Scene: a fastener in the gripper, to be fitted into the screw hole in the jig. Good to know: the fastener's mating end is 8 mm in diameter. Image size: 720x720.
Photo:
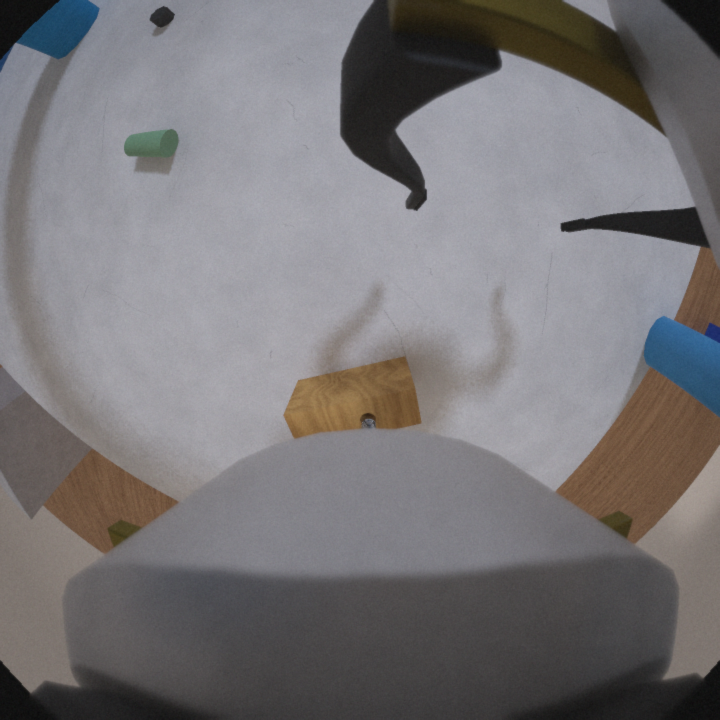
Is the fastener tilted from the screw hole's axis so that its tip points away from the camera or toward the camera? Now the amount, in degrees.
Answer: Hard to tell from this view: probably between 1° toward and 28° away. A closer look or another angle would help.
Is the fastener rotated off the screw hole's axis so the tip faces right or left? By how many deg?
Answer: Can't tell exactly from this view: probably between 22° left and 7° right. I'd look again from closer, or from another side.
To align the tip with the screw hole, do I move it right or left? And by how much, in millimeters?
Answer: 0.3 mm left
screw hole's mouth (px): (368, 419)
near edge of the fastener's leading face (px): (368, 418)
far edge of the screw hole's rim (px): (368, 426)
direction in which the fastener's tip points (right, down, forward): [0.02, -0.33, 0.94]
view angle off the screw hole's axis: 36°
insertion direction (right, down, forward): [0.01, -0.41, 0.91]
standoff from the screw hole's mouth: 5.0 mm
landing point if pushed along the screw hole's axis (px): (368, 419)
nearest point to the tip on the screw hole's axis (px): (368, 425)
